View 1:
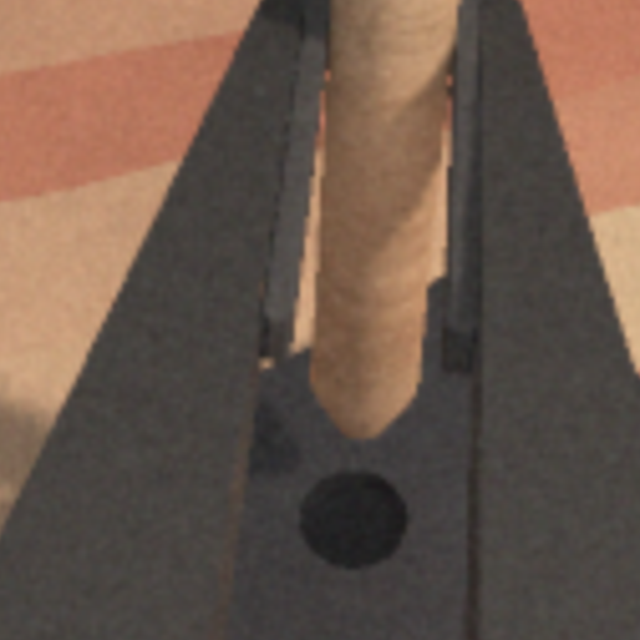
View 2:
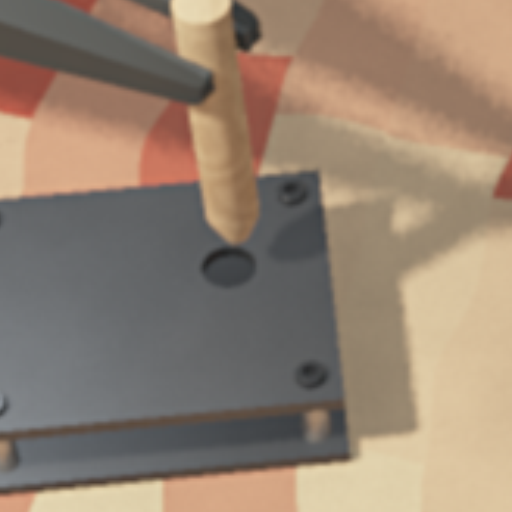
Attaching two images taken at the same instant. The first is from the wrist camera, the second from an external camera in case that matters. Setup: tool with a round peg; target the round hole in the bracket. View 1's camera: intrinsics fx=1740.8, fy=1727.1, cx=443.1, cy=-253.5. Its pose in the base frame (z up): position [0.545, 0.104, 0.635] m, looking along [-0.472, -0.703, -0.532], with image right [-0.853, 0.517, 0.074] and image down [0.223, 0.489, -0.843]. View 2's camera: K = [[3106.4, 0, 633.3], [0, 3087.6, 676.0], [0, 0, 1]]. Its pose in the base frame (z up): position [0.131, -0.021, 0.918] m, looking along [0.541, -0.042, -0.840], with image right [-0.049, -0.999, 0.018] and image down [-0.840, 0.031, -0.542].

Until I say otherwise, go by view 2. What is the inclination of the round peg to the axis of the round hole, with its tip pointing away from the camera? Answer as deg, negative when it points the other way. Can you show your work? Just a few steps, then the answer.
Tip at [236, 233]
50 mm back along its center line: [204, 26]
If it were straight, that would be at [208, 28]
The difference has a component of 2.2 px away from the camera
At about 4.48 px/mm, that's 2.2 / 4.48 = 0.5 mm
Its rear end leans asin(0.5 / 50) = 1° that way, so its tip points towards the camera
=> -1
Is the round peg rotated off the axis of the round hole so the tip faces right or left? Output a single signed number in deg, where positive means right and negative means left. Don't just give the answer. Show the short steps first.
Tip at [236, 233]
50 mm back along its center line: [204, 26]
If it were straight, that would be at [208, 28]
The difference has a component of 4.5 px left
At about 6.26 px/mm, that's 4.5 / 6.26 = 0.7 mm
Its rear end leans asin(0.7 / 50) = 1° that way, so its tip points right
=> +1
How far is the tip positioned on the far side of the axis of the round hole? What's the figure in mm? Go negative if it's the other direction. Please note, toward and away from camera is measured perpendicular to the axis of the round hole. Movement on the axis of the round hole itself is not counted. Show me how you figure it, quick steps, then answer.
View 2: tip at [236, 233], round hole at [229, 267]
View 1: tip at [361, 416], round hole at [353, 518]
Let g be the gap along the axis, d the offset away from view 2's camera, and s the offset to the right in view 2
s ≈ 2.1 mm
In view 2 it looks 5.6 mm out along the axis: 0.65 g + 0.76 d = 5.6
In view 1 it looks 8.2 mm out along the axis: 0.55 g - 0.53 d + 0.64 s = 8.2
Solving: g = 10.7 mm, d = -1.8 mm
=> -1.8
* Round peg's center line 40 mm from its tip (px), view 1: [387, 84]
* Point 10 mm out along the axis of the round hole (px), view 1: [358, 448]
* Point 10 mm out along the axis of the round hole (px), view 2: [223, 229]
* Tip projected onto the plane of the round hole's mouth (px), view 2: [241, 272]
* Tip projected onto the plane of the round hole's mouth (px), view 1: [355, 490]
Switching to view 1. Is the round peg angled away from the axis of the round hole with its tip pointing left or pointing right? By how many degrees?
0°
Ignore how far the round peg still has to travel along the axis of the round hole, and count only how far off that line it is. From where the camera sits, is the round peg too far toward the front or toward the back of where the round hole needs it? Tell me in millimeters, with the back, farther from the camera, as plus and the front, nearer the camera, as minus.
+2.7 mm
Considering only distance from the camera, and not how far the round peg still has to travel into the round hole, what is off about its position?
It is too far from the camera
